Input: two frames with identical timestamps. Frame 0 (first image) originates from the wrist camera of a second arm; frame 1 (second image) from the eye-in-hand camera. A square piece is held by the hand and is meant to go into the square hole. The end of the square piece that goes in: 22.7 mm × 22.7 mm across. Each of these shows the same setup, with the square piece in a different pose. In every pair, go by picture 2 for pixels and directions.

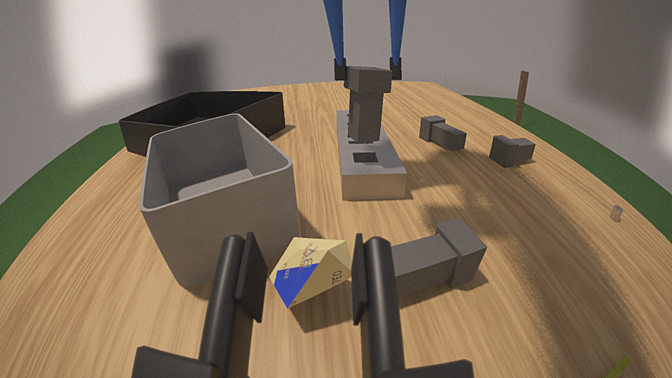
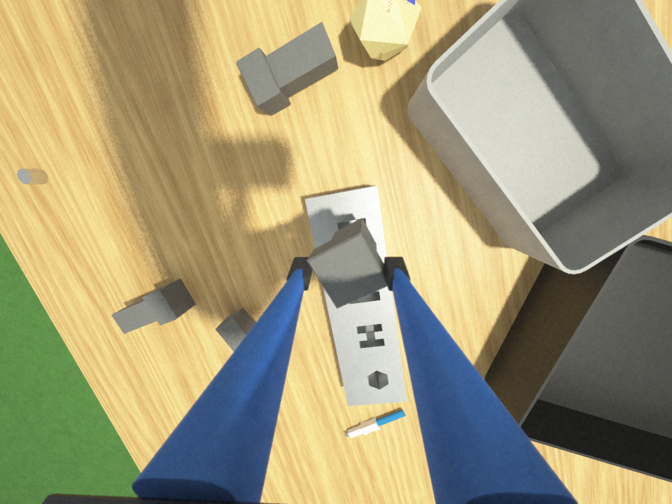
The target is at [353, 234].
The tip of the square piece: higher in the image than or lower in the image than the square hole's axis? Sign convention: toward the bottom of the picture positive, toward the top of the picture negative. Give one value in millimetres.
-1.5

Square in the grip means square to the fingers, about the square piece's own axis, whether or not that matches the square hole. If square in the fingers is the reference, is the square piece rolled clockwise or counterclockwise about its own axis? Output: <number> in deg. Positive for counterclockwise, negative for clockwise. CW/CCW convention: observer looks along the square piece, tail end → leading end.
29

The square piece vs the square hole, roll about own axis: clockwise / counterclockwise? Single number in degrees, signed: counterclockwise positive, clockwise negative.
19

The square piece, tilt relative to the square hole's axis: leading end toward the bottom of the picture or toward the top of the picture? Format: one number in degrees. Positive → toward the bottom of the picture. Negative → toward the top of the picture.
-4
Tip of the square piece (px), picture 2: [356, 237]

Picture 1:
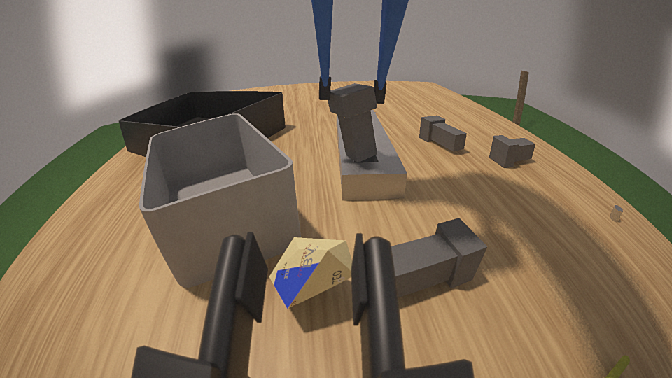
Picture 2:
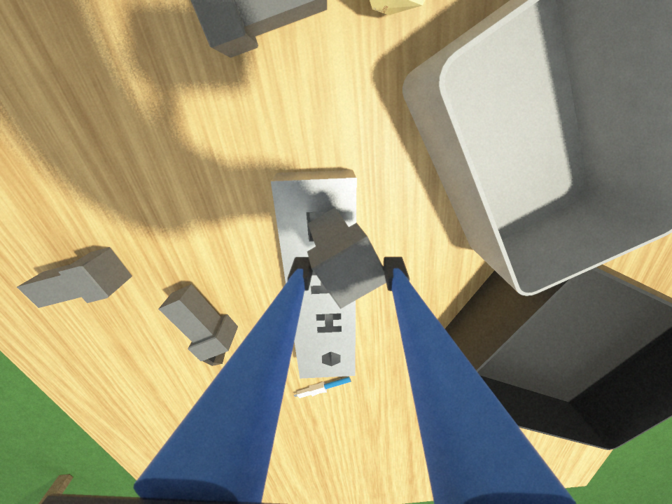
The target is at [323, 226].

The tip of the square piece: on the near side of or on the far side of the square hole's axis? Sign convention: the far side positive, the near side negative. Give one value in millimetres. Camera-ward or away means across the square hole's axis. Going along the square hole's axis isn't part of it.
-0.4

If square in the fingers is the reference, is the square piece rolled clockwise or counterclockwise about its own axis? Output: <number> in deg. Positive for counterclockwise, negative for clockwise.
26

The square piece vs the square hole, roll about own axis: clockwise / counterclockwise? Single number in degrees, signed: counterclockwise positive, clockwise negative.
26

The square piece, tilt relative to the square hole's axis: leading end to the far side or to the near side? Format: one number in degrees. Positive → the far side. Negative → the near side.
1
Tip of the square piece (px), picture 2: [328, 227]

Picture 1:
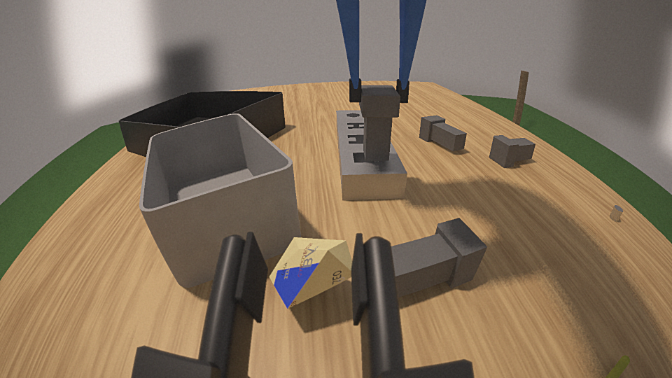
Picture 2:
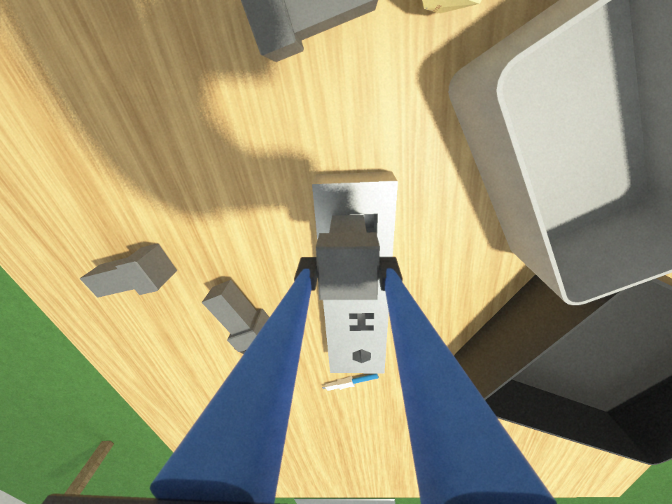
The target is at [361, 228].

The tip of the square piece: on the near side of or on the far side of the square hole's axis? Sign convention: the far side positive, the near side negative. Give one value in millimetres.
-1.1

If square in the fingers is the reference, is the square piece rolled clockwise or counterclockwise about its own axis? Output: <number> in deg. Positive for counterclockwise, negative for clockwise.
0

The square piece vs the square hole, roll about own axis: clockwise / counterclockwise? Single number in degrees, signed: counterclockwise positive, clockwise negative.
-1

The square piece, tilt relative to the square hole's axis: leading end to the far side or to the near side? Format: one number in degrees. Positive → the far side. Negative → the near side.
5
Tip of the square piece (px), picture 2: [347, 229]

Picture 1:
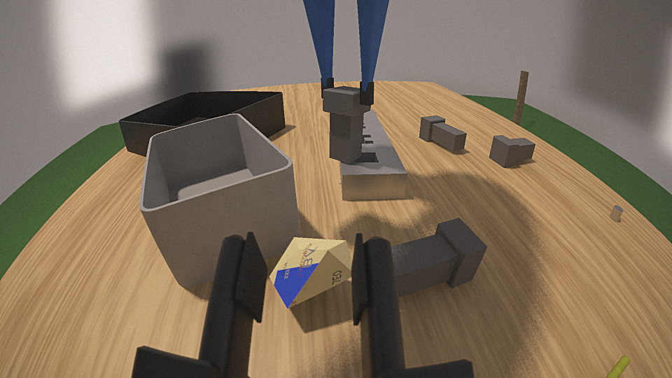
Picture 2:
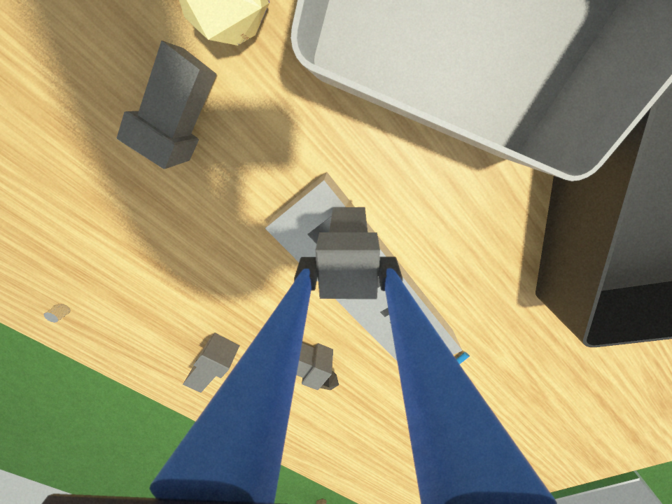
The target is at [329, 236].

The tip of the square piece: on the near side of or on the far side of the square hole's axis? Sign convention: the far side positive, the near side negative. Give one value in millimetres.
-13.9

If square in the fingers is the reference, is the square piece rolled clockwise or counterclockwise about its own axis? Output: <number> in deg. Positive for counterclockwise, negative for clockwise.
0

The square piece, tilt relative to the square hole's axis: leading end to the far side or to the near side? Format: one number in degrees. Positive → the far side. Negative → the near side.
-3
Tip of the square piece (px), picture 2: [349, 221]
